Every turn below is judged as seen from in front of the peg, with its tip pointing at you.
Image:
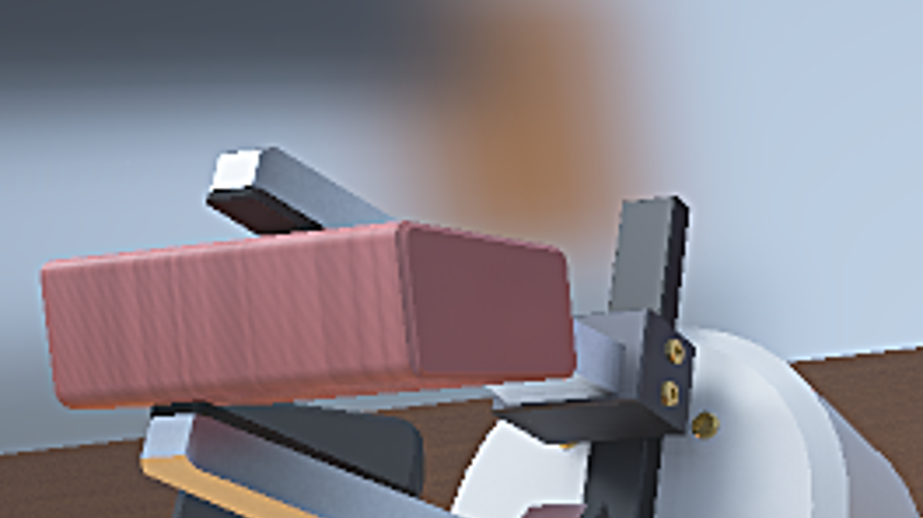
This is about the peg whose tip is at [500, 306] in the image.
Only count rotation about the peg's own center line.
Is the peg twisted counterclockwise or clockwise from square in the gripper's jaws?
Counterclockwise
